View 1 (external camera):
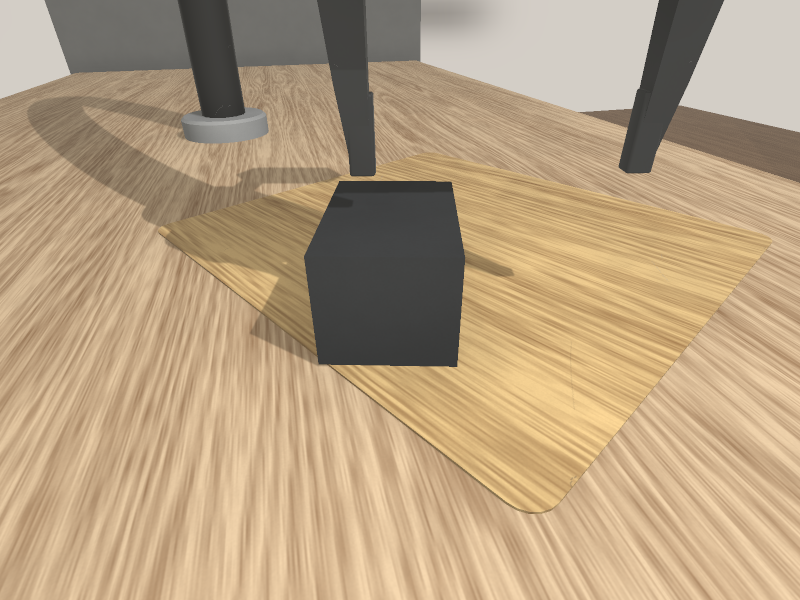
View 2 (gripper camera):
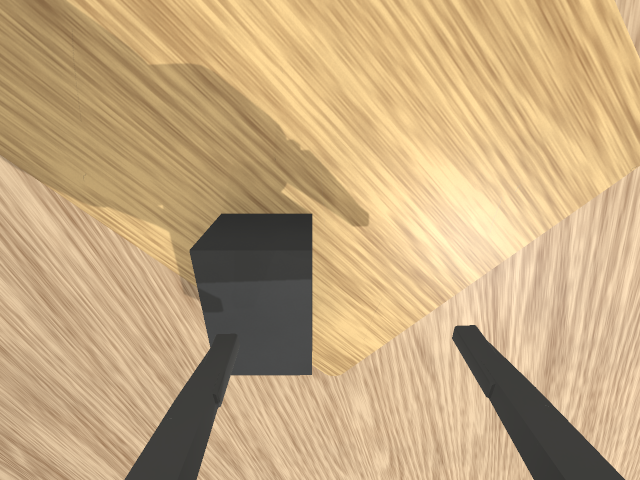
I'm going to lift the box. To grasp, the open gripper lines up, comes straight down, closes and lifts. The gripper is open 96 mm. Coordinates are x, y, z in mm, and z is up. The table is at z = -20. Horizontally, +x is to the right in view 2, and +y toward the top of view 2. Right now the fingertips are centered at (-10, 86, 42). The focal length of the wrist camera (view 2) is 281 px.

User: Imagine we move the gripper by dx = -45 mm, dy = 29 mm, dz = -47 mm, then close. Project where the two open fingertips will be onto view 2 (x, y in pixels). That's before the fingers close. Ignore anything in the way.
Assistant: (172, 237) and (345, 230)

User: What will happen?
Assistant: It's held firmly, and lifts cleanly.

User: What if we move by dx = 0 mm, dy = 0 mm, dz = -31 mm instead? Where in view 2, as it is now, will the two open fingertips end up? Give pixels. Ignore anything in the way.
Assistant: (253, 296) and (427, 290)

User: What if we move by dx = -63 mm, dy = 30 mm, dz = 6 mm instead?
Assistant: (59, 295) and (311, 286)

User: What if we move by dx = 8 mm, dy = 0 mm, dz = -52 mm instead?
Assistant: (273, 276) and (428, 270)

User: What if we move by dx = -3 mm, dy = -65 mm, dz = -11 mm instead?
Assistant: (251, 408) and (415, 403)

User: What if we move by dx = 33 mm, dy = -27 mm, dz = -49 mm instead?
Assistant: (313, 313) and (461, 308)

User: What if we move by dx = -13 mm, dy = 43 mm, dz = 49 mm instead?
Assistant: (103, 358) and (529, 343)

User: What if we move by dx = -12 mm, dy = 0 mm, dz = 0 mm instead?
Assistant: (213, 340) and (426, 332)

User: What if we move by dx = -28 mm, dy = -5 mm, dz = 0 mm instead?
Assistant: (179, 348) and (389, 341)
